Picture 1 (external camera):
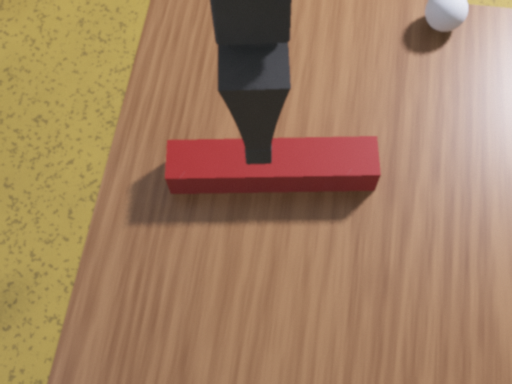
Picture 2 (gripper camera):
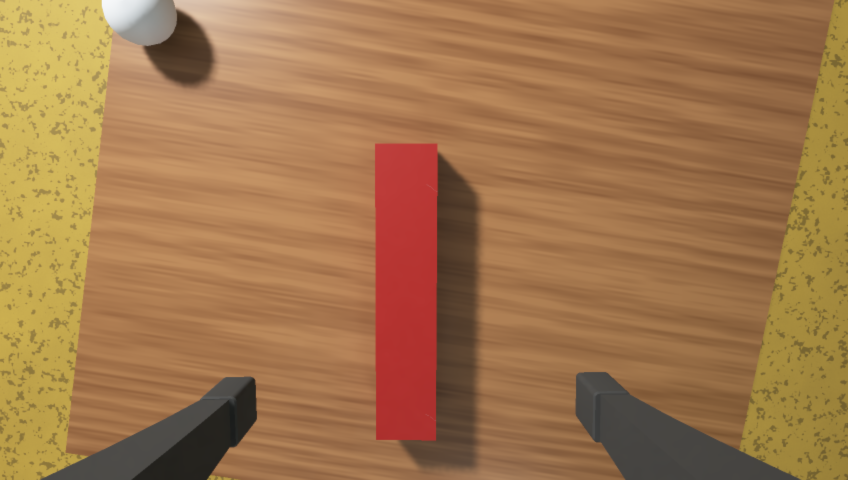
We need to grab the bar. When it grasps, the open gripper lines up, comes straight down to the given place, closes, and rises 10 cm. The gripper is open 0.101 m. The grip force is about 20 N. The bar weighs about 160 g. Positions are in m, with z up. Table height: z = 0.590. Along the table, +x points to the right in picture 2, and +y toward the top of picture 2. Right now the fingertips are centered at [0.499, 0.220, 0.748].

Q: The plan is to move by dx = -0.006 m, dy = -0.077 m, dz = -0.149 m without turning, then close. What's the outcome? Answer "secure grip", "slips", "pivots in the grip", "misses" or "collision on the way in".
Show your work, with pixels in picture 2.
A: Open fingertips: [328, 428] and [491, 426]
Their height above the table: 0.009 m
Way in: clear.
The fingers overlap it by 0.021 m from their tips.
Width at the pads: 0.034 m
Once gripped, the pads press on it head-on.
Weight: about 160 g
Center of mass: [407, 290], 0.084 m horizontally from the middle of where it's gripped
The pads can hold that.
Answer: secure grip
